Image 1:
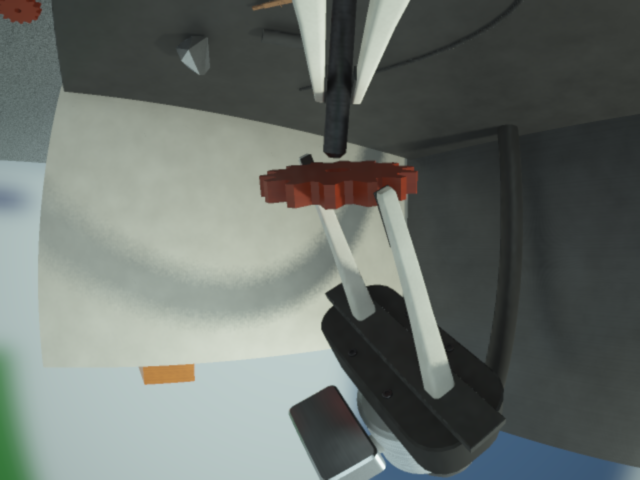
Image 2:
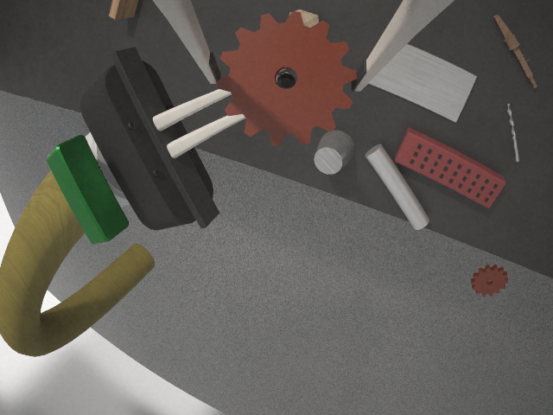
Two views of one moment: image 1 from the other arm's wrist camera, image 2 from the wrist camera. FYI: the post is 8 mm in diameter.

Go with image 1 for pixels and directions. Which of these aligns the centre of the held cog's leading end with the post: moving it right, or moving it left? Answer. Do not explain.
left
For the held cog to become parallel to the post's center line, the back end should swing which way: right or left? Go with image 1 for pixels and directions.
left
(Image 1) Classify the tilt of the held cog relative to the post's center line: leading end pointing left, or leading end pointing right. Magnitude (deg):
left, 7°
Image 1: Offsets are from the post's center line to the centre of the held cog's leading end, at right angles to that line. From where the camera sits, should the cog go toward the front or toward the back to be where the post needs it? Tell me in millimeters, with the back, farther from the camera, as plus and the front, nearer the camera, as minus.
-1 mm
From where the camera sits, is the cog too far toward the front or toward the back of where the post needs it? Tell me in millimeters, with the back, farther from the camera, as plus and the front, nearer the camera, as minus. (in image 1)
+1 mm
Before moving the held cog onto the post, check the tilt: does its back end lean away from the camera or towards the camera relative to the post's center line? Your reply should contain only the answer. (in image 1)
towards
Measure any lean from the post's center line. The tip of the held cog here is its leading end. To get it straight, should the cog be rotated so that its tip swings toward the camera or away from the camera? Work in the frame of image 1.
Toward the camera
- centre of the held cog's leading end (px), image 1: [337, 170]
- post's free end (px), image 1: [334, 157]
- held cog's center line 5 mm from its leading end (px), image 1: [338, 184]
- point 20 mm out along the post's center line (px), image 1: [330, 213]
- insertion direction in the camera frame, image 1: [0.06, -0.93, -0.37]
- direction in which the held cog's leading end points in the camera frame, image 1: [-0.06, -0.94, -0.33]
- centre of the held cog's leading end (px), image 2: [286, 78]
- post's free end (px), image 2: [286, 82]
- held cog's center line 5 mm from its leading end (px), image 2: [286, 78]
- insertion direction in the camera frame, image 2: [0.00, -0.43, 0.90]
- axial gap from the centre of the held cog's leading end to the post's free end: 4 mm
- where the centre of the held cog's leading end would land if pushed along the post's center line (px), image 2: [286, 78]
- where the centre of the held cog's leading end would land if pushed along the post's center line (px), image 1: [338, 157]
